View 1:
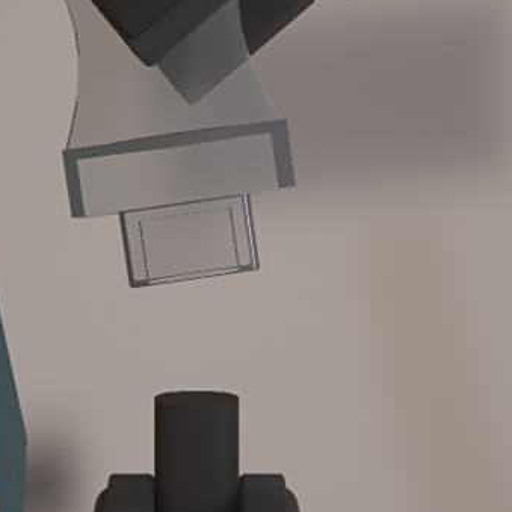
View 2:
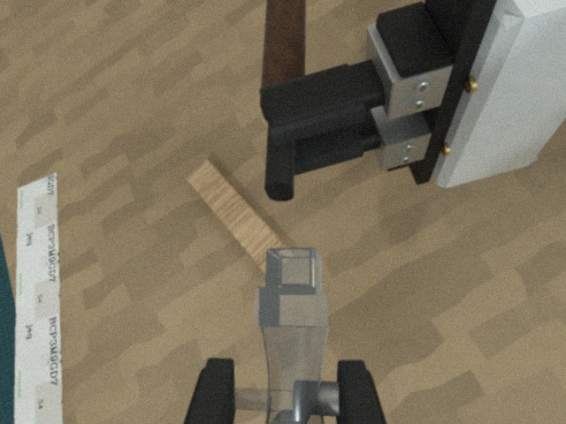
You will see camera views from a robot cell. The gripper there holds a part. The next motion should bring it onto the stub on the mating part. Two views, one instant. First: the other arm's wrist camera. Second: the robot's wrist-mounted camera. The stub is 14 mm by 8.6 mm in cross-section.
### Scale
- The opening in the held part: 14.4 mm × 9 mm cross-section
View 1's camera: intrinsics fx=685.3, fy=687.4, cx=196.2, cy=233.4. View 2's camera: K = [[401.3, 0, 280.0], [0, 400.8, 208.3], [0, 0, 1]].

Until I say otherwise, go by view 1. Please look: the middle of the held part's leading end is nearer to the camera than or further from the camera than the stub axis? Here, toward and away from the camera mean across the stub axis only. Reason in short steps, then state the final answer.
View 1: leading end at (193, 275), stub at (196, 397)
View 2: leading end at (295, 253), stub at (279, 192)
Let g be the gap along the axis, d the offset away from view 1's camera, and s the offset to the right in view 1
s ≈ -0.5 mm
In view 1 it looks 18.3 mm out along the axis: 0.97 g + 0.26 d = 18.3
In view 2 it looks 5.5 mm across the axis (right is positive): -0.98 d - 0.18 s = 5.5
Solving: g = 20.3 mm, d = -5.5 mm
So: Nearer

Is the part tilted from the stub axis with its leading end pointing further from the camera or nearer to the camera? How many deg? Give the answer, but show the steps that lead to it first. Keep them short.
If it were straight, the part would be seen about 85° from end-on
It's seen about 85° from end-on
Its tail end leans 85 - 85 = 0°
So: 0 deg

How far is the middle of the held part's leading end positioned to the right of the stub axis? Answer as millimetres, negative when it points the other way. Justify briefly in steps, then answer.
Leading end at (193, 275), stub at (196, 397)
Gap along the axis ≈ 20.4 mm
Pushed straight on, it lands at (193, 407)
Its miss has a component of 2.8 px to the left
Scale that way ≈ 6.27 px/mm
Offset = 2.8 / 6.27 = 0.4 mm
So: -0.4

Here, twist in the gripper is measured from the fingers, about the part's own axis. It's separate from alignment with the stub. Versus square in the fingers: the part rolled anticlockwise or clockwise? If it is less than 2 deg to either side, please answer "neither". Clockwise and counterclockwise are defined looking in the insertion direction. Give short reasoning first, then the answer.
Across its leading end, its midline runs from (131, 284) to (255, 266)
Square in the fingers, that would run from (133, 283) to (255, 267)
So it's rolled about 11° anticlockwise
So: Anticlockwise

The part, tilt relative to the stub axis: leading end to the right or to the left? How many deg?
8 deg right

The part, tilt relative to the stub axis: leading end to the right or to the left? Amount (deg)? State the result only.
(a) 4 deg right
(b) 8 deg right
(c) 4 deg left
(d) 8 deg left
b
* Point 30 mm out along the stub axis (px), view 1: (196, 213)
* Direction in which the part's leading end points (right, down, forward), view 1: [0.14, 0.99, 0.02]
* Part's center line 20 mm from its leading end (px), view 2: (295, 322)
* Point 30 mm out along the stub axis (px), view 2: (275, 284)
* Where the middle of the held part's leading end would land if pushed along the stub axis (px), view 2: (296, 192)

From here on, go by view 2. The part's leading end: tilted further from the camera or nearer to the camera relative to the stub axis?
Nearer

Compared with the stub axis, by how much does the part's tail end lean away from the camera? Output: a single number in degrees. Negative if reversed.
8
